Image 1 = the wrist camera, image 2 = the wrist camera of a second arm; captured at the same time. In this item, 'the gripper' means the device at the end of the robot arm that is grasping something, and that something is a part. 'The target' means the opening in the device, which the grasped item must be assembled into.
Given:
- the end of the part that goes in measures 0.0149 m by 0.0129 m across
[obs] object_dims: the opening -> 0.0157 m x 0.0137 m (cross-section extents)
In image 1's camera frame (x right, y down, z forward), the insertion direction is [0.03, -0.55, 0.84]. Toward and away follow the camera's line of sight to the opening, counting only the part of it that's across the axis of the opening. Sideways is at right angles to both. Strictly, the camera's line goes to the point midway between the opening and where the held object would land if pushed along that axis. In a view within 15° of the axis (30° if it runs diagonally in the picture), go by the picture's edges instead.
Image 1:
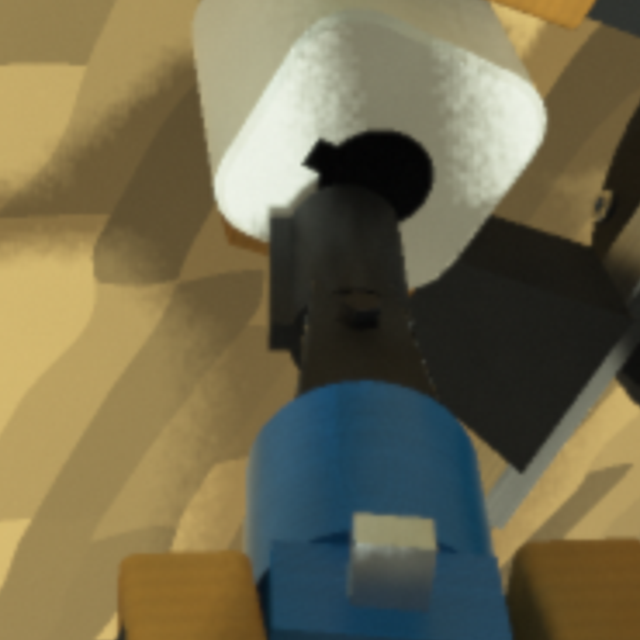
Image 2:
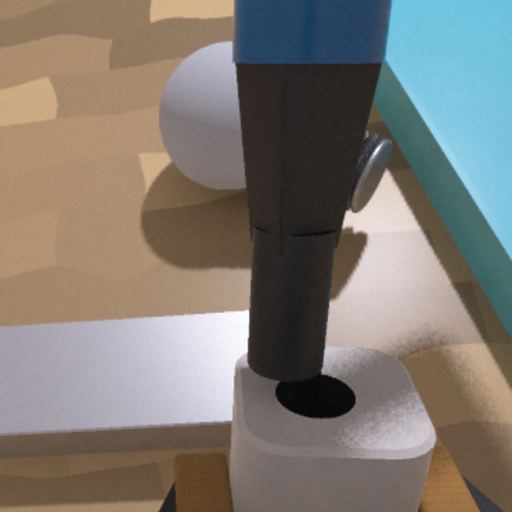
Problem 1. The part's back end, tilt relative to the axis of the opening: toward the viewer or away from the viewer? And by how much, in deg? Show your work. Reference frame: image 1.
Tip at (343, 231)
50 mm back along its center line: (362, 494)
If it were straight, that would be at (420, 519)
The difference has a component of 35.9 px toward the viewer
At about 8.36 px/mm, that's 35.9 / 8.36 = 4.3 mm
Its back end leans asin(4.3 / 50) = 5° that way, so its tip points away from the viewer
So: Toward, 5 degrees
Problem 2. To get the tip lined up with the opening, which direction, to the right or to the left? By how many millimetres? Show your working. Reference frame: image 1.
Tip at (343, 231), opening at (375, 180)
Gap along the axis ≈ 4.7 mm
Pushed straight in, it lands at (337, 210)
Its miss has a component of 44.5 px to the left
Scale that way ≈ 8.66 px/mm
Offset = 44.5 / 8.66 = 5.1 mm
So: Right, 5.1 mm
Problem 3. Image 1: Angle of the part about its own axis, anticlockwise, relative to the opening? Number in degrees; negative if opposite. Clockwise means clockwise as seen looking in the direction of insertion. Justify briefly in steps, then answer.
Across its tip, its midline runs from (281, 228) to (405, 234)
Matched to the opening, that would run from (289, 204) to (395, 258)
So it's rolled about 27° anticlockwise
So: 27
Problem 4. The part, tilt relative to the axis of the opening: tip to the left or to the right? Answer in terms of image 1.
Right
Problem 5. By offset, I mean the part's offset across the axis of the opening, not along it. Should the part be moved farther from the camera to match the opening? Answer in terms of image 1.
No
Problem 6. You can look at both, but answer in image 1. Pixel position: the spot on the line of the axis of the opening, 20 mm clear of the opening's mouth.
(404, 273)
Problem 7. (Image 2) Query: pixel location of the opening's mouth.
(315, 394)
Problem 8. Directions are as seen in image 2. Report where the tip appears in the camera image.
(284, 365)
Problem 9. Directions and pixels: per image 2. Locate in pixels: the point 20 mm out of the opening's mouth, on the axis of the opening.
(328, 290)
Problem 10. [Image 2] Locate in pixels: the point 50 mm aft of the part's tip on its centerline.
(308, 43)
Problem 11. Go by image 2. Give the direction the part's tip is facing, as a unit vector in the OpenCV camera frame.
[0.00, 0.91, 0.41]
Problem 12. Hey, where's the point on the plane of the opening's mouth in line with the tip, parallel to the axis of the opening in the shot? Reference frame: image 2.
(282, 387)
